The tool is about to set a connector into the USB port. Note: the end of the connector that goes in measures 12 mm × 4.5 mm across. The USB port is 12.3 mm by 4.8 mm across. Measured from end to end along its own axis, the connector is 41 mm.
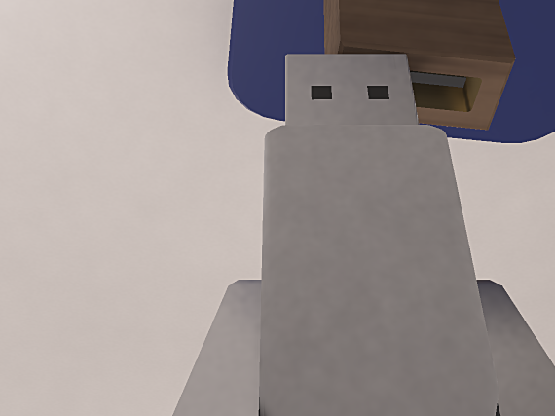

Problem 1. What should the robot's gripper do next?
Swing the connector's rear end 2 deg toward the viewer, pivoting on its tip. Twist it 6 deg clockwise, as seen from its rear end. Move the connector 7.1 mm to the right and 4.0 mm away from the viewer. Then push it straight in.
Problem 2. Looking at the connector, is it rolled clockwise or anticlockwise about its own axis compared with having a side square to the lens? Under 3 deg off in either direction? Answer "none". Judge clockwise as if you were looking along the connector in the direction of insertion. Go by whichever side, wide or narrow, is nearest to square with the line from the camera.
Clockwise
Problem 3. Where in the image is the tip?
(345, 69)
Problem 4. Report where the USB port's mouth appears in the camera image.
(417, 89)
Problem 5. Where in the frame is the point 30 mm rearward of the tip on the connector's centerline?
(369, 348)
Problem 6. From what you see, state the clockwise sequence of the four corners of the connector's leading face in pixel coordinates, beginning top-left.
(285, 52), (407, 52), (402, 85), (285, 85)
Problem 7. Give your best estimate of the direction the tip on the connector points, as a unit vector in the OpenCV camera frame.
[0.00, -0.66, 0.75]
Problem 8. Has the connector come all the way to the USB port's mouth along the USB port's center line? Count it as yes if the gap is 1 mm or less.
Yes
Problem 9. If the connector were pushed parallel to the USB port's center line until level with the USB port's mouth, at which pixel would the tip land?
(344, 66)
